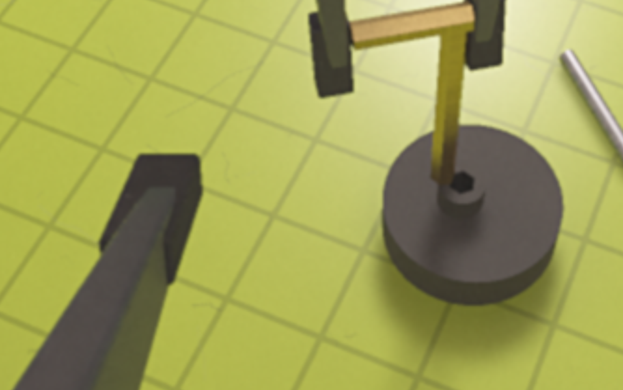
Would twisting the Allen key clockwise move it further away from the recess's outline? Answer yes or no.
Yes
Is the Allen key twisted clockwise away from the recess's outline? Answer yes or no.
Yes
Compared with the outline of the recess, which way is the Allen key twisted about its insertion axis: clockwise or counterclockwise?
It's twisted clockwise.
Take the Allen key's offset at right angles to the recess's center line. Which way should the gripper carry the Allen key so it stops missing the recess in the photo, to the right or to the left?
It should carry it to the right.
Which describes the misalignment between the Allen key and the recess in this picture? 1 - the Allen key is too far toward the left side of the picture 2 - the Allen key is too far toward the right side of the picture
1
